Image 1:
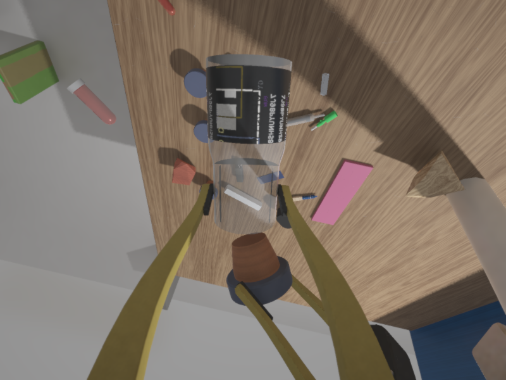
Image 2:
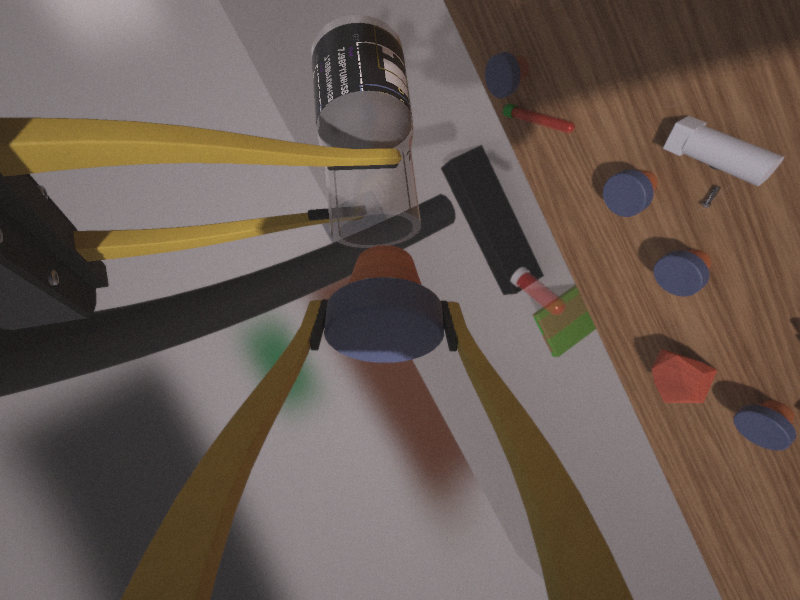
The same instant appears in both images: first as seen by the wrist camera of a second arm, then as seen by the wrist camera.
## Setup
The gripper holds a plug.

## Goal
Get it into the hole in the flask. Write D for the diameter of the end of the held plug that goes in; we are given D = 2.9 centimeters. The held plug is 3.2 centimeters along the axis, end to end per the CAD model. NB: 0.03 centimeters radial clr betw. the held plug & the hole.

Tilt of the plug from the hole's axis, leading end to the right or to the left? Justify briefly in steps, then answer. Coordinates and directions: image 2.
Leading end at (385,263)
30 mm back along its center line: (384,333)
If it were straight, that would be at (393,341)
The difference has a component of 8.2 px to the left
At about 2.83 px/mm, that's 8.2 / 2.83 = 2.9 mm
Its tail end leans asin(2.9 / 30) = 6° that way, so its leading end points to the right
Final answer: right

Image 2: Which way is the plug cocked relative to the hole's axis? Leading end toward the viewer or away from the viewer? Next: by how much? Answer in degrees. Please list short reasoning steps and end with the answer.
If it were straight, the plug would be seen about 72° from end-on
It's seen about 52° from end-on
Its tail end leans 72 - 52 = 20° toward the viewer, so its leading end points away from the viewer
Final answer: away, 20°

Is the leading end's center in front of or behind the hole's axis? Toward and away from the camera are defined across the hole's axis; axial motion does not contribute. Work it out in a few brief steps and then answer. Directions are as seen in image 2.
Image 2: leading end at (385,263), hole at (376,231)
Image 1: leading end at (248,239), hole at (244,218)
Let g be the gap along the axis, d the offset away from image 2's camera, and s the offset to the right in image 2
s ≈ 2.1 mm
In image 2 it looks 12.7 mm out along the axis: 0.92 g + 0.4 d = 12.7
In image 1 it looks 2.7 mm across the axis (right is positive): -0.93 d + 0.37 s = 2.7
Solving: g = 14.7 mm, d = -2.1 mm
Final answer: in front
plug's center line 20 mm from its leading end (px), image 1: (256,268)
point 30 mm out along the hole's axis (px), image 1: (243,261)
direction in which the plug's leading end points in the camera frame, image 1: [-0.25, -0.96, -0.13]
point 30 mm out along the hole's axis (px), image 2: (384,304)
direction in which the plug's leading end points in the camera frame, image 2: [-0.01, -0.84, 0.54]
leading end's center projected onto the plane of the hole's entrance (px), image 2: (381,228)
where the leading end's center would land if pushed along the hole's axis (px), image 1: (249,217)
